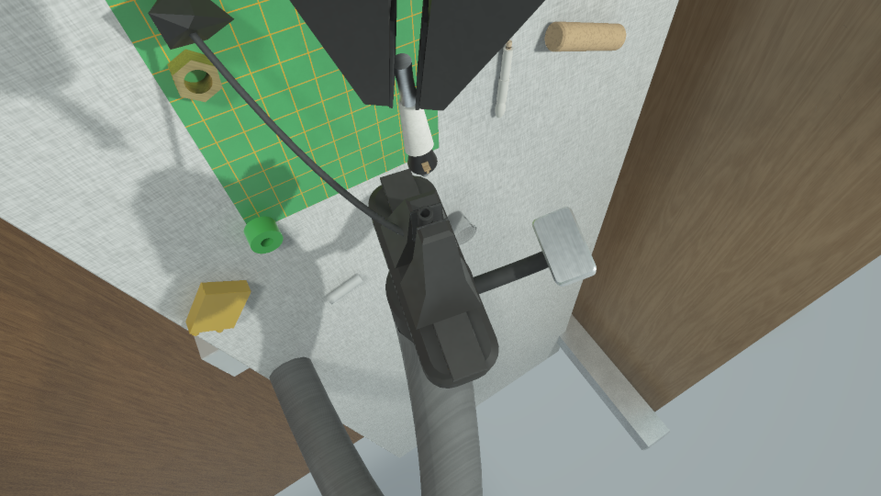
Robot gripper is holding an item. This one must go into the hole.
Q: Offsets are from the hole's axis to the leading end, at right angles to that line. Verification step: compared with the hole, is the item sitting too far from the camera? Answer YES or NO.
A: YES
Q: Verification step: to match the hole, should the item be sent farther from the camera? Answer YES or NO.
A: NO
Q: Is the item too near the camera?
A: No
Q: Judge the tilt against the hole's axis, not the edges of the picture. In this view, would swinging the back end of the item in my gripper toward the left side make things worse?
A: Yes
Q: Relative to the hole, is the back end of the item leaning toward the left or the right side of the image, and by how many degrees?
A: Toward the left side, 5 degrees
